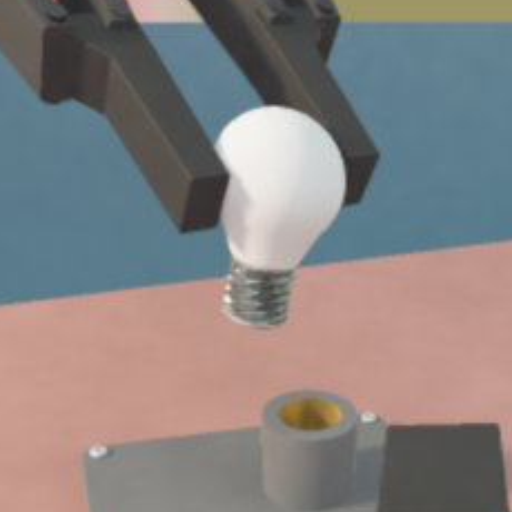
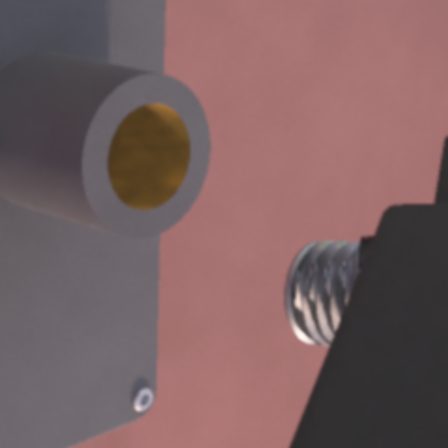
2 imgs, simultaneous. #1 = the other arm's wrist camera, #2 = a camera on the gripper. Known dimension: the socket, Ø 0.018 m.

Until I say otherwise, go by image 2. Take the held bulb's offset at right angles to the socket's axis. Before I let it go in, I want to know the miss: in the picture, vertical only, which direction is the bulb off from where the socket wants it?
Down
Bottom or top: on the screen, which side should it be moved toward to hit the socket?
top
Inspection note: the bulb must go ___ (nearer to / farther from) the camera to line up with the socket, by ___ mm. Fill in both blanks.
Nearer to, 7 mm
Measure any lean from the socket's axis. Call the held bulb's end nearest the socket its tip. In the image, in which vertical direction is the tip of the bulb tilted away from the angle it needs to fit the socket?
Down
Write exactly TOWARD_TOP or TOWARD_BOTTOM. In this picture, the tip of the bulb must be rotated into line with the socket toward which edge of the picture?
TOWARD_TOP
